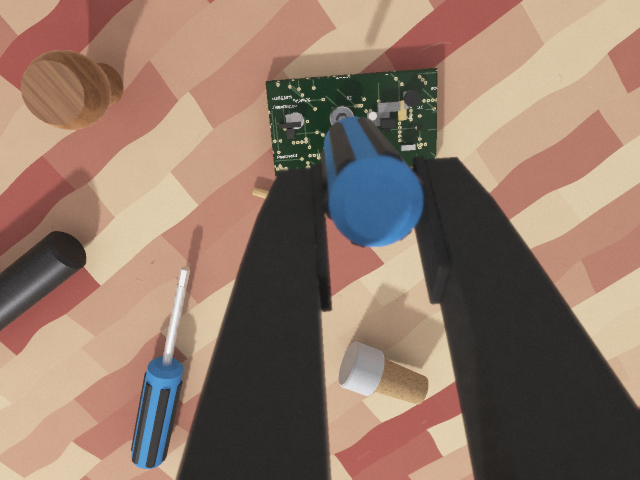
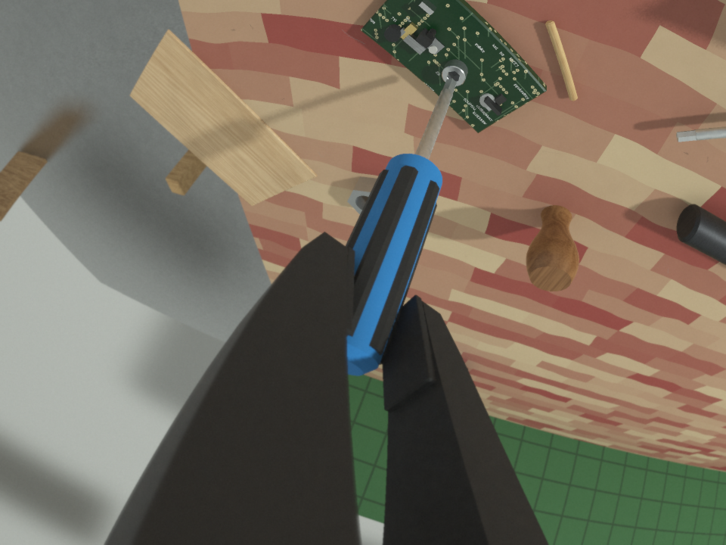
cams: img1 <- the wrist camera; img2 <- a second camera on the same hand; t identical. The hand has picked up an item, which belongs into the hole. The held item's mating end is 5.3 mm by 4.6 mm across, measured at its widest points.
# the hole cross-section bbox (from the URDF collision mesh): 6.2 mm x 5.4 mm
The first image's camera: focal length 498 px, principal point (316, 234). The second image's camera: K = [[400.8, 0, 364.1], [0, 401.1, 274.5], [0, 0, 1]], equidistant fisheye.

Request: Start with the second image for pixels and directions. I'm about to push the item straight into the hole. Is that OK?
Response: Yes. It's lined up and straight, so slide it straight in.
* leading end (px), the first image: (342, 121)
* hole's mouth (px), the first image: (342, 118)
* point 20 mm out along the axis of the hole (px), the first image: (344, 124)
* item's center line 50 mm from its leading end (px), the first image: (350, 139)
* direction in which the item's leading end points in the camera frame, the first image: [0.00, -0.35, 0.94]
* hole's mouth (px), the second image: (453, 76)
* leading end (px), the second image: (451, 82)
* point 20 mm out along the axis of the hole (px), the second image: (444, 98)
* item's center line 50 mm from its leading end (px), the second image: (424, 150)
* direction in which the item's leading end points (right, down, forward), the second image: [0.34, -0.82, 0.47]
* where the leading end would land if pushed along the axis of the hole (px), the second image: (453, 76)
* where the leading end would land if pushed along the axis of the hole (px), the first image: (342, 119)
